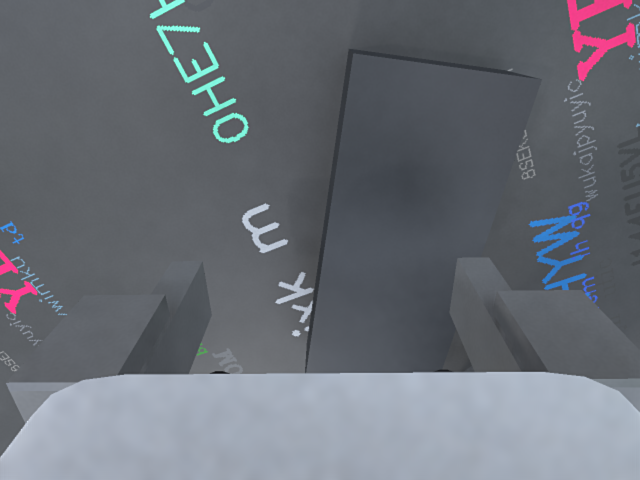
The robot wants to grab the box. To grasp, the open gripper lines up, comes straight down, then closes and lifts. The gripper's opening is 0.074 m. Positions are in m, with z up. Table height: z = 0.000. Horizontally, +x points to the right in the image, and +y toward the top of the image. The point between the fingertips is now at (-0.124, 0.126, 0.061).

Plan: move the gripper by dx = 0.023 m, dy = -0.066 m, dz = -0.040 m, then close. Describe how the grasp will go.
It's held firmly, and lifts cleanly.

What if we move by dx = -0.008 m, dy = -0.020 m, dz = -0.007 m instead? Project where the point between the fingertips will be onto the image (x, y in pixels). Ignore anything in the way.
(304, 325)

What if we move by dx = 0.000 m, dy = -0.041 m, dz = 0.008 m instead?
(328, 407)
